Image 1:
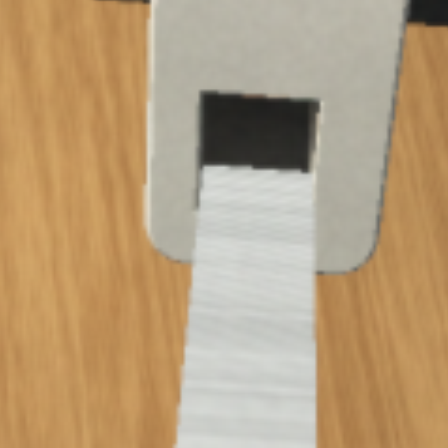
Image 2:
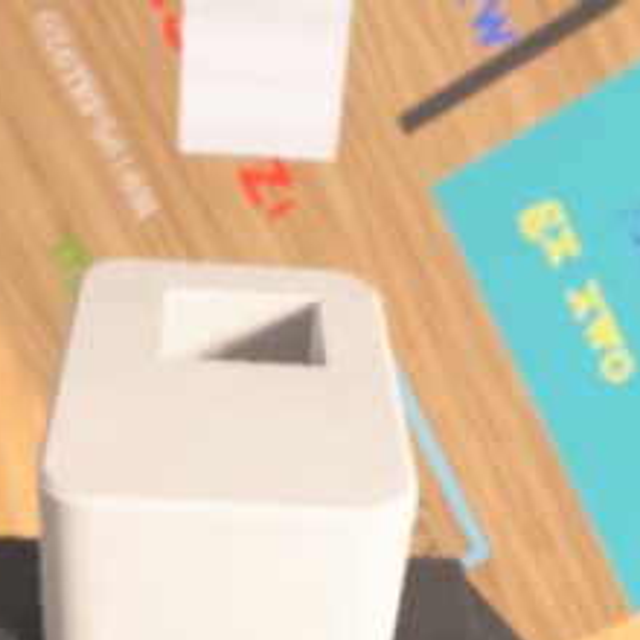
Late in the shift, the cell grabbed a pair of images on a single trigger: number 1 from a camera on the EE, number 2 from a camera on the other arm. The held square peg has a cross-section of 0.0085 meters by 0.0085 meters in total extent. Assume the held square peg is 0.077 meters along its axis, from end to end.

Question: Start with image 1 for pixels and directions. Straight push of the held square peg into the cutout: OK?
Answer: Yes. It's lined up and straight, so push it straight in.
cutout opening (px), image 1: (256, 157)
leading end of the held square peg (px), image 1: (254, 221)
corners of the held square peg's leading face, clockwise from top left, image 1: (202, 163), (312, 172), (302, 276), (197, 268)
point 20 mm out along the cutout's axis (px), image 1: (252, 268)
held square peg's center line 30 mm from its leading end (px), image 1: (245, 422)
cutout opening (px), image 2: (243, 326)
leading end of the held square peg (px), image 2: (256, 132)
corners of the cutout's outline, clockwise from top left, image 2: (170, 290), (315, 298), (323, 365), (164, 356)
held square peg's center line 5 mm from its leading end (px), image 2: (262, 37)
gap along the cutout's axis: 11.7 mm
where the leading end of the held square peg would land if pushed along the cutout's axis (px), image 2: (243, 325)
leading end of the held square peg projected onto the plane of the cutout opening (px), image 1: (256, 158)
